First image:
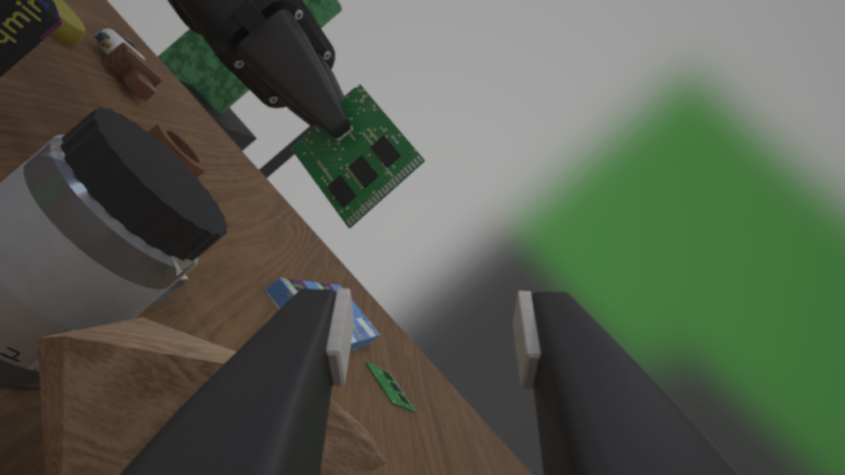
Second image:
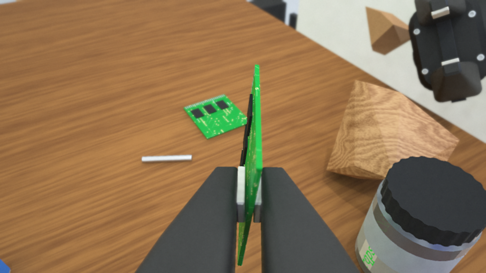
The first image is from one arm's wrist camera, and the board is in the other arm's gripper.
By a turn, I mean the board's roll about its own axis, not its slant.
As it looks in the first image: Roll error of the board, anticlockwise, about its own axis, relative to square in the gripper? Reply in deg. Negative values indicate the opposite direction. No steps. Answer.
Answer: 7
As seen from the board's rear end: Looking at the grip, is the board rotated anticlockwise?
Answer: no
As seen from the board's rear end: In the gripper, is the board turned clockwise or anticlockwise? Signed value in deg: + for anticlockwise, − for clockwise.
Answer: -7
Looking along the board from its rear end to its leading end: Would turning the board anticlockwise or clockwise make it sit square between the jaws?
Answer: anticlockwise
